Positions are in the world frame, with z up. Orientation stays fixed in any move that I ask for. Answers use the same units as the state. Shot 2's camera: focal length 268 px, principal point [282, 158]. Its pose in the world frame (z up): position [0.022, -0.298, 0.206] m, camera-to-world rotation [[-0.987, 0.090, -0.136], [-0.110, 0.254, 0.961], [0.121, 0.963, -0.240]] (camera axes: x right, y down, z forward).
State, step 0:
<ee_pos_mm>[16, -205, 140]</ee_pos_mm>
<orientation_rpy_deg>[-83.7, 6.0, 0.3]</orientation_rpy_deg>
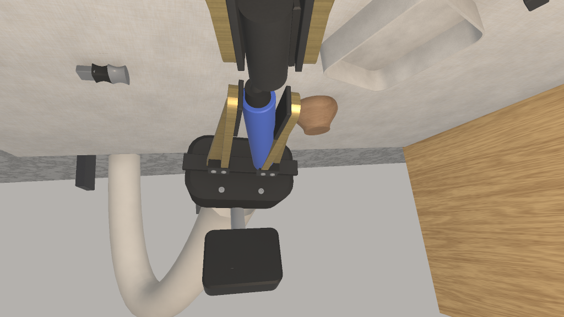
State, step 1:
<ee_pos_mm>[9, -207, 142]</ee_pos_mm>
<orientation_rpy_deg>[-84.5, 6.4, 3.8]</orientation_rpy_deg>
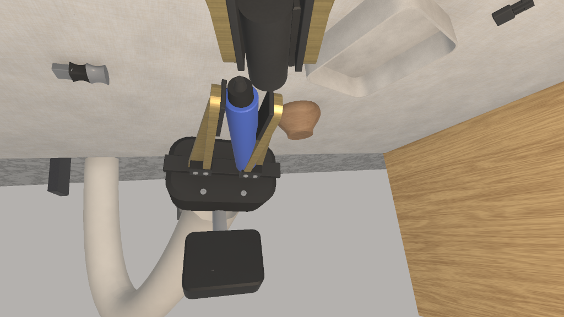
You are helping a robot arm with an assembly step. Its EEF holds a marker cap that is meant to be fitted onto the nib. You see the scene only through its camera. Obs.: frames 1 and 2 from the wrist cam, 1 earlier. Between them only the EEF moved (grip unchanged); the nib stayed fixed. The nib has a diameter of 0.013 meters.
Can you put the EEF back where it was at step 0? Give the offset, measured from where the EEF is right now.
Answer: [7, 2, -2]

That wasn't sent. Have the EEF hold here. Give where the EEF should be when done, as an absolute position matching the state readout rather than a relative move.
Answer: [9, -207, 142]
